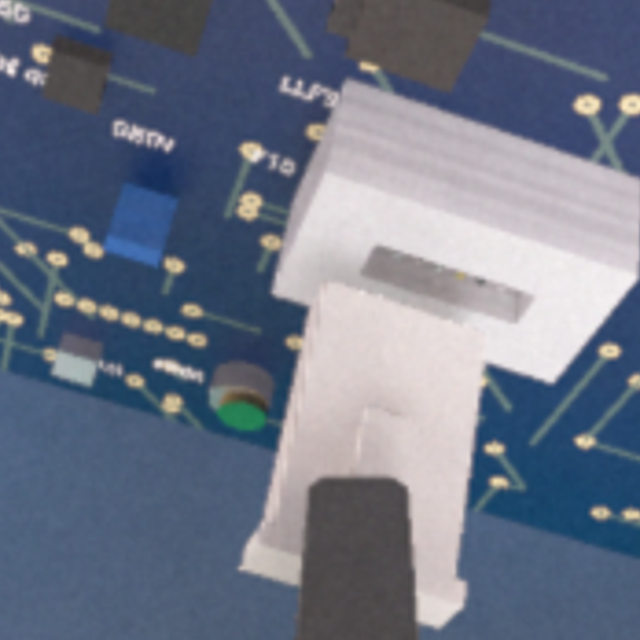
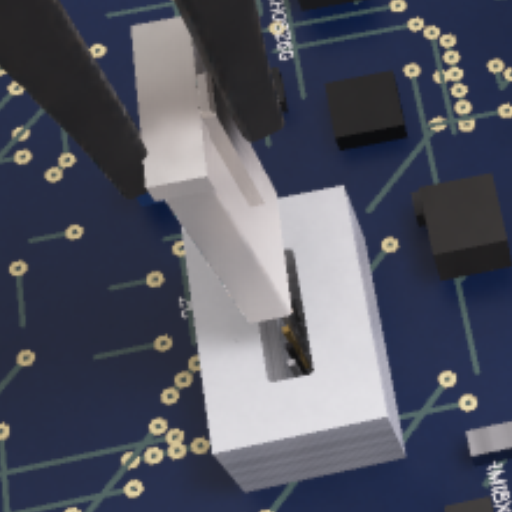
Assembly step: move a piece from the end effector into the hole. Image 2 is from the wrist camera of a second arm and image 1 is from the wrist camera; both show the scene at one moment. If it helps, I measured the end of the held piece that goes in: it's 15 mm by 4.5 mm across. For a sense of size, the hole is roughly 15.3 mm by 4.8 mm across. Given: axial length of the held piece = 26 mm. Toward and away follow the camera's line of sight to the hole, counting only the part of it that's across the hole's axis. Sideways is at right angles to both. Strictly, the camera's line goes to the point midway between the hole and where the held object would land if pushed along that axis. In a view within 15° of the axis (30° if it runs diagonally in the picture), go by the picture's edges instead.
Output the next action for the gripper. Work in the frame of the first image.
Shift the piece 4 mm right and 1 mm away from the camera. Then guide it straight in.
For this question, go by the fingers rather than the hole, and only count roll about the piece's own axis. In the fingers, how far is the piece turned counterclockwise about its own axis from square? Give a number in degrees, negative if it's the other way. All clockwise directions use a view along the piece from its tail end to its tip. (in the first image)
-19
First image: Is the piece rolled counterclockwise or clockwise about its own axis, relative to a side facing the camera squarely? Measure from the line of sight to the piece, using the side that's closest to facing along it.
Clockwise
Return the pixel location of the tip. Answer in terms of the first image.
(399, 317)
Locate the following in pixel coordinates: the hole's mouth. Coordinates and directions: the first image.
(447, 285)
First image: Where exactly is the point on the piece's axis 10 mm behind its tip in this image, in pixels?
(382, 414)
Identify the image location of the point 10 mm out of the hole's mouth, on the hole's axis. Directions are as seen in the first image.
(434, 375)
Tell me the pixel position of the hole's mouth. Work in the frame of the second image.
(280, 314)
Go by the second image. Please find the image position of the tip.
(262, 256)
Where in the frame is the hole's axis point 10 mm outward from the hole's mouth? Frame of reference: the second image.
(253, 265)
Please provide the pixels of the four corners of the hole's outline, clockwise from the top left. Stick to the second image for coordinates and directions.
(248, 256), (293, 247), (314, 373), (267, 383)
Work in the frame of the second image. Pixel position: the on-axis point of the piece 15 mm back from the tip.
(212, 173)
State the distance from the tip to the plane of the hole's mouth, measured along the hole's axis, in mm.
5
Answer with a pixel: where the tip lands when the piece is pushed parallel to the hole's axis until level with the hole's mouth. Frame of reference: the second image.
(276, 282)
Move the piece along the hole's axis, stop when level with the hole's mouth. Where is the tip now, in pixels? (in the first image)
(407, 271)
